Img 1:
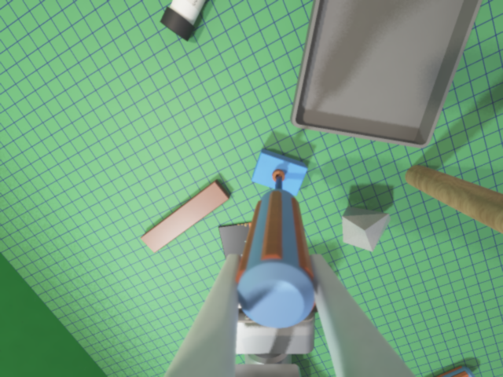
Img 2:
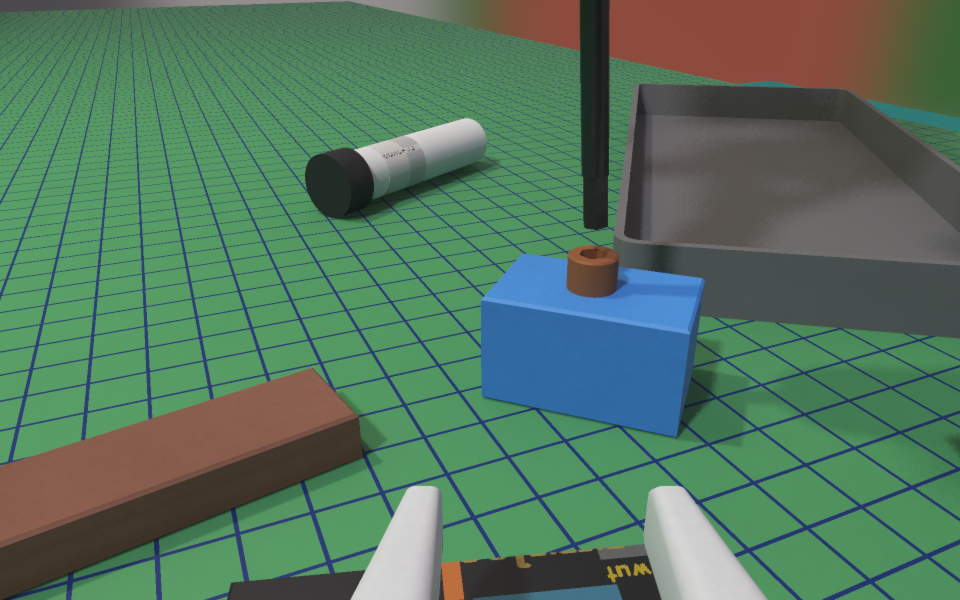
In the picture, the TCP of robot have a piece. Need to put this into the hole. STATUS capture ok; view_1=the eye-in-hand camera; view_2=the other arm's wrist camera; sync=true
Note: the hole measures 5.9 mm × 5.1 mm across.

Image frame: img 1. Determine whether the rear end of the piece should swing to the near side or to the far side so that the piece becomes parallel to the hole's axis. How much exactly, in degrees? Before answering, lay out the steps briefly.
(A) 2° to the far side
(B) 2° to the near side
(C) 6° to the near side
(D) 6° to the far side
If it were straight, the piece would be seen about 16° from end-on
It's seen about 14° from end-on
Its rear end leans 16 - 14 = 2° to the near side, so its tip points to the far side
Answer: A

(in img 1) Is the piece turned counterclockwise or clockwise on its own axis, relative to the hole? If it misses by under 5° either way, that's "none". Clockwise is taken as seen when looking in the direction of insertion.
Counterclockwise

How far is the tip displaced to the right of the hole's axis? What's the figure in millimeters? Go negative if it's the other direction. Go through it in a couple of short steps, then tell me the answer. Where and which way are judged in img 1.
Tip at (279, 178), hole at (278, 177)
Gap along the axis ≈ 5.6 mm
Pushed straight in, it lands at (278, 177)
Its miss has a component of 0.0 px right
Scale that way ≈ 1.28 px/mm
Offset = 0.0 / 1.28 = 0.0 mm
Answer: 0.0

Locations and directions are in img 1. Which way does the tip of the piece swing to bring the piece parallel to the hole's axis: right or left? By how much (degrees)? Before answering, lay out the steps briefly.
Tip at (279, 178)
50 mm back along its center line: (278, 199)
If it were straight, that would be at (283, 201)
The difference has a component of 5.0 px left
At about 1.74 px/mm, that's 5.0 / 1.74 = 2.9 mm
Its rear end leans asin(2.9 / 50) = 3° that way, so its tip points right
Answer: Left, 3°
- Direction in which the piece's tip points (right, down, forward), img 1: [0.11, -0.28, 0.95]
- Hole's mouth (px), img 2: (593, 253)
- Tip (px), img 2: (595, 226)
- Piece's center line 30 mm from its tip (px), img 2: (594, 62)
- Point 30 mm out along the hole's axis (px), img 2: (603, 95)
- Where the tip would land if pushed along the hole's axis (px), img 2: (593, 253)
